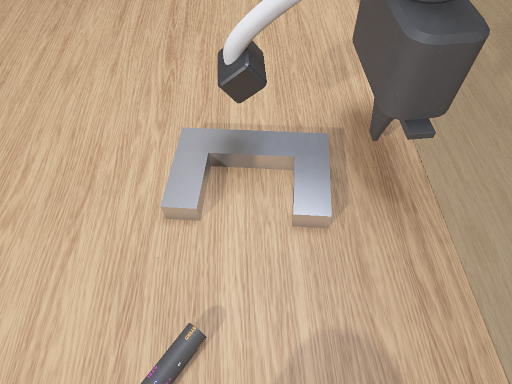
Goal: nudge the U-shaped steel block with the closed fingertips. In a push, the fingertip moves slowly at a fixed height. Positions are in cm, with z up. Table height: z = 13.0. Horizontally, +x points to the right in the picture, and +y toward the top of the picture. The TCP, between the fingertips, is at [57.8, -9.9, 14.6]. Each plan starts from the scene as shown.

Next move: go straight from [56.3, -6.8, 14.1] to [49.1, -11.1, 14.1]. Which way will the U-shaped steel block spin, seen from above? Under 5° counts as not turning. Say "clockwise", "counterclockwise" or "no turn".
clockwise

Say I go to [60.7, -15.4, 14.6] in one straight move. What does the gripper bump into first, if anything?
Nothing

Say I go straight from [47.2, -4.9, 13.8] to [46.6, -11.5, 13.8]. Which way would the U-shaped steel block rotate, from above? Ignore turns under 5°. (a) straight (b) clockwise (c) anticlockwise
a

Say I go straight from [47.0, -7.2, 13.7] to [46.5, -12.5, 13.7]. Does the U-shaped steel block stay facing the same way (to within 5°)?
Yes.

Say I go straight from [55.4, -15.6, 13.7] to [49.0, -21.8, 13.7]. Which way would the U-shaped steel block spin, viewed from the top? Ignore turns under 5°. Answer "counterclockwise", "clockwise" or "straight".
clockwise

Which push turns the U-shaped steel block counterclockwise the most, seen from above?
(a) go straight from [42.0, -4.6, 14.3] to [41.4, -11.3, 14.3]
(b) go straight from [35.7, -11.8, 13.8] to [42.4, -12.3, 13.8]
(a)

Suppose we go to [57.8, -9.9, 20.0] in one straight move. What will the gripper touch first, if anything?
Nothing

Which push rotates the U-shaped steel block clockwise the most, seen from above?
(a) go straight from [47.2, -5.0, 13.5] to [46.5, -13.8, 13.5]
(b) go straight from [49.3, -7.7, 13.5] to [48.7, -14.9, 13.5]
(b)

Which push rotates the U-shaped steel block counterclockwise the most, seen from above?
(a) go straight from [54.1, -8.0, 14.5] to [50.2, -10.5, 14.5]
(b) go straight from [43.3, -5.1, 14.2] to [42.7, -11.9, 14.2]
(b)

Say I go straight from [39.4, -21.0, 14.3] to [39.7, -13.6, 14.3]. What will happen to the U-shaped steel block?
It slides, and turns clockwise by about 20° (seen from above).
